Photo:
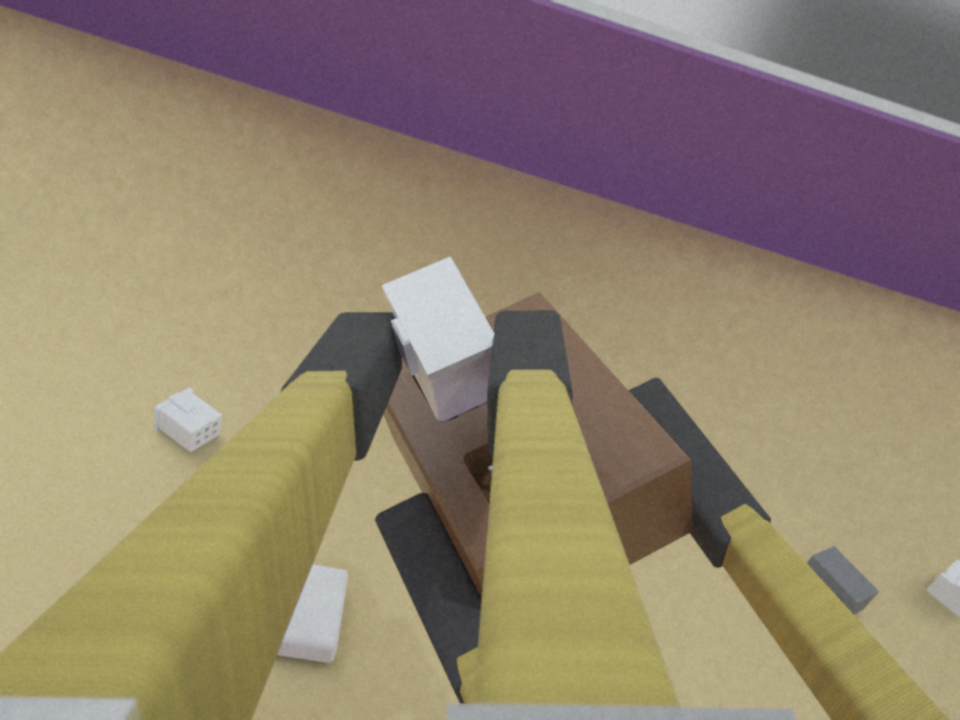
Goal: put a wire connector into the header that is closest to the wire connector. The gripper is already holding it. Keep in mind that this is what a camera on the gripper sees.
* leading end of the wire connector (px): (449, 372)
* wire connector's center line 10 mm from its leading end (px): (444, 343)
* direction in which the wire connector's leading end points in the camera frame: [0.05, 0.48, 0.88]
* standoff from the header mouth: 10 mm
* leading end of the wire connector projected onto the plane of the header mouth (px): (461, 411)
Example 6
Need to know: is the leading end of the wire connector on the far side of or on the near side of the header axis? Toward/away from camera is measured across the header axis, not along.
near side
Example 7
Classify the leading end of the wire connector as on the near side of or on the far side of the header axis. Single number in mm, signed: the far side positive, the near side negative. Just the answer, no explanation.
-7
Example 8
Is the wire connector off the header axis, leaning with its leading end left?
yes
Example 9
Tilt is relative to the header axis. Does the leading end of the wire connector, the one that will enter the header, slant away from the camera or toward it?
away
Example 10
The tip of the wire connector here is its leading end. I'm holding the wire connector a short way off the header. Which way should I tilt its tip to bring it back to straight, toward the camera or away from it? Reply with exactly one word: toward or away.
toward
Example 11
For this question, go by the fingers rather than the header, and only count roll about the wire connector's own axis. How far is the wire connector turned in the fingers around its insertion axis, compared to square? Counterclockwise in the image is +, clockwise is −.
27°
